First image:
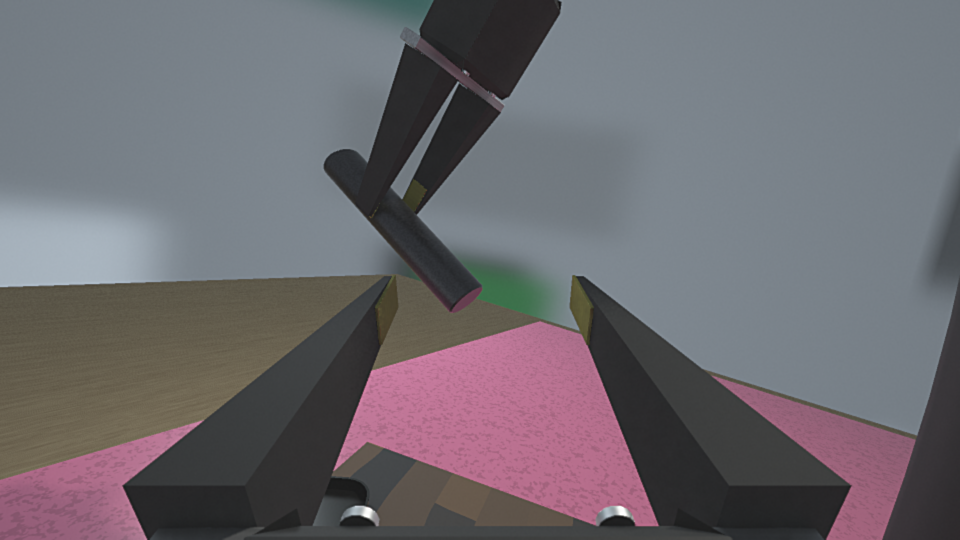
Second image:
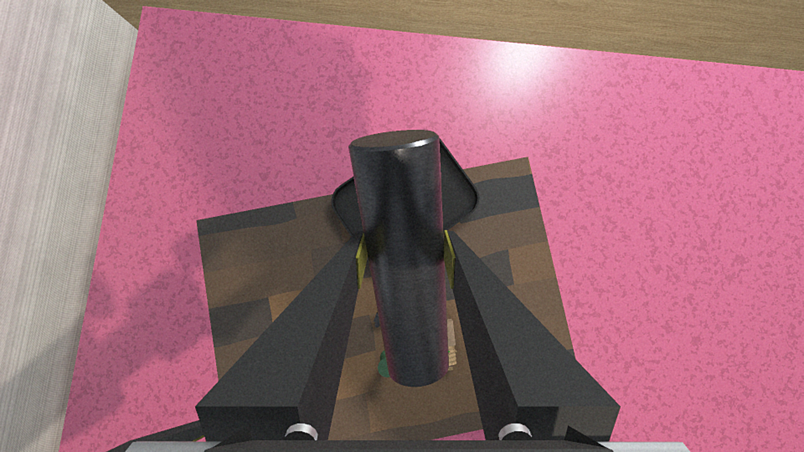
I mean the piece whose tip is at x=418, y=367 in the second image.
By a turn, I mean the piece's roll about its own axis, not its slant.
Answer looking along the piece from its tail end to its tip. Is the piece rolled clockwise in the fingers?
No
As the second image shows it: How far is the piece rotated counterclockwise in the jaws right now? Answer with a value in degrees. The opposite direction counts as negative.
5.8
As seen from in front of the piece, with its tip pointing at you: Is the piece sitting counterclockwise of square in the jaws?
No
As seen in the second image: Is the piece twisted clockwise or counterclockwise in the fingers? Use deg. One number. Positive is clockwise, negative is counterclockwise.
-5.8
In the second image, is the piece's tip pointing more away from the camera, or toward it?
Away
